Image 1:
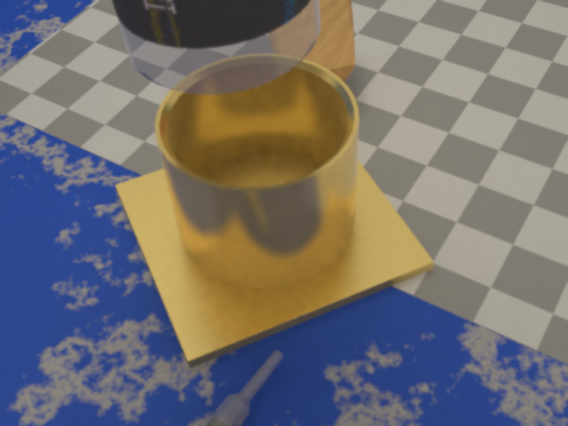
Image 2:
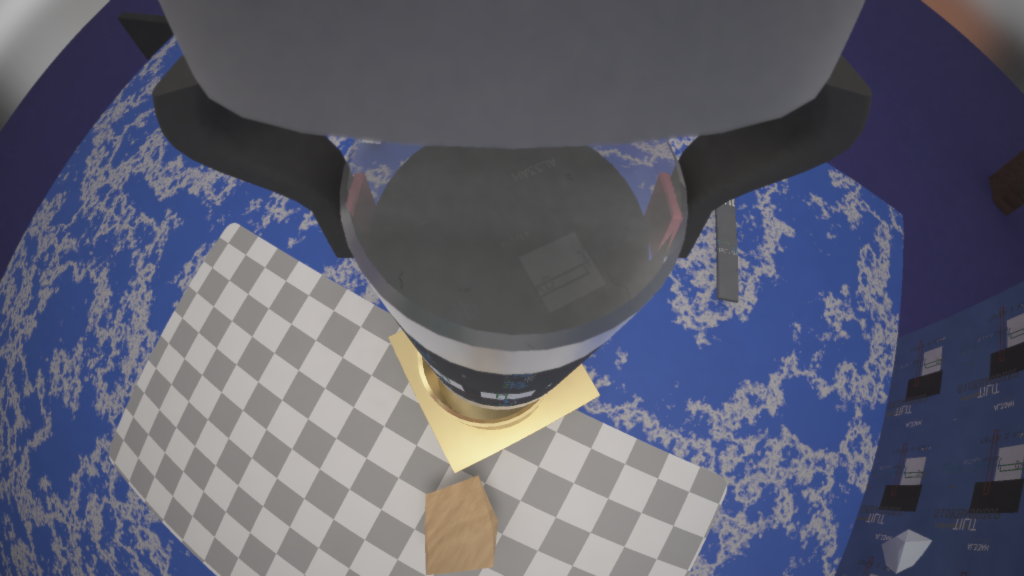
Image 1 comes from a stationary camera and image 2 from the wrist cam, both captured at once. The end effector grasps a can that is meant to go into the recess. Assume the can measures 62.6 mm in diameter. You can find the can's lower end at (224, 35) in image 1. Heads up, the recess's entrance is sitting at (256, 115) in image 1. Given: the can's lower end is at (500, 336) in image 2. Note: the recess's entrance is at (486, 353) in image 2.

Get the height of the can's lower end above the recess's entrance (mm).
34.7 mm
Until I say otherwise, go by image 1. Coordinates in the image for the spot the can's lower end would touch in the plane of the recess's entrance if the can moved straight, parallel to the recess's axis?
(234, 116)
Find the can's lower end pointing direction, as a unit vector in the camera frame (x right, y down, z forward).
[0.10, 0.66, 0.75]
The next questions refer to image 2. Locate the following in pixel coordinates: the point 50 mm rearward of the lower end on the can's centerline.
(503, 298)
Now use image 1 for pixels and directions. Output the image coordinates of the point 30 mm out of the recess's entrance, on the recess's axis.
(249, 47)
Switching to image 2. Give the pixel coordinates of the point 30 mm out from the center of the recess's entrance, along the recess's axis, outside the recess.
(482, 340)
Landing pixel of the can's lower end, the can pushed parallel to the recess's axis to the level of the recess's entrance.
(501, 352)
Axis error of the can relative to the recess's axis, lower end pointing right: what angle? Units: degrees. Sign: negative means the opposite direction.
-3
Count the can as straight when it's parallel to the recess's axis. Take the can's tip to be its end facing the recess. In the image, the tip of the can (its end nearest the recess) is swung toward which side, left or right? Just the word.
left
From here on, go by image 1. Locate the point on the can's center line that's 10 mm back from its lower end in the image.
(219, 9)
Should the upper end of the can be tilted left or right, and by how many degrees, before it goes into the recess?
Right, 3 degrees
